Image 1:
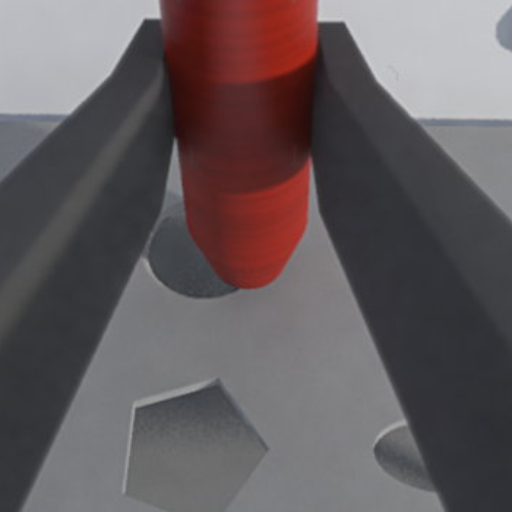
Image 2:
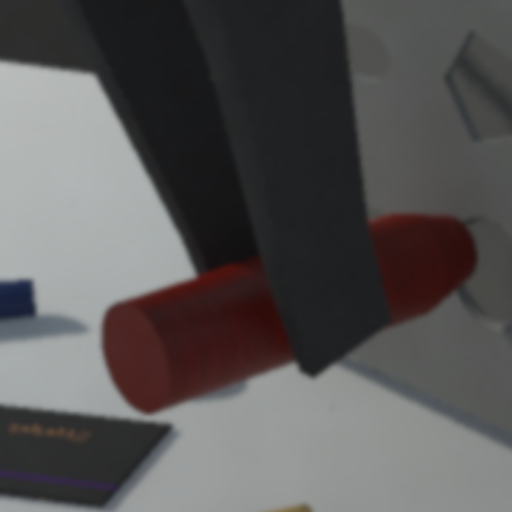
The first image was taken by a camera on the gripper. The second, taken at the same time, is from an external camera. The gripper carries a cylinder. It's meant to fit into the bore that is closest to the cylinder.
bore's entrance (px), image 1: [203, 245]
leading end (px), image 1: [248, 256]
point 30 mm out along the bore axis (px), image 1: [199, 149]
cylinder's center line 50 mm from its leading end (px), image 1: [242, 85]
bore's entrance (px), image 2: [488, 274]
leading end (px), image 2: [453, 248]
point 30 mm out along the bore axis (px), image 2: [389, 312]
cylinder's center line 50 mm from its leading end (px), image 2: [287, 305]
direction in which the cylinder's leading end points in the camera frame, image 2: [0.77, -0.30, 0.56]
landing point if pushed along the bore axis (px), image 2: [459, 246]
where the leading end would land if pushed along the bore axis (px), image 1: [248, 262]
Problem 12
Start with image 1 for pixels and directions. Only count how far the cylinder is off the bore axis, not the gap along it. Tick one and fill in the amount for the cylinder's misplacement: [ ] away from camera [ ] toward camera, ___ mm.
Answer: Toward camera, 5 mm
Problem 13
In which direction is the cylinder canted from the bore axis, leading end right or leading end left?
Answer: right
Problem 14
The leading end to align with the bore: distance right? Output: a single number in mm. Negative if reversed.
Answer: -10
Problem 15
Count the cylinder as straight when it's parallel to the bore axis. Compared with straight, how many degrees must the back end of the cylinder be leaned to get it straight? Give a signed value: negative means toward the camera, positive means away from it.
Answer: +2°
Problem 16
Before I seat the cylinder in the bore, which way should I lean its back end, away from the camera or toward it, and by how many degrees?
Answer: Away from the camera, by 2 degrees.
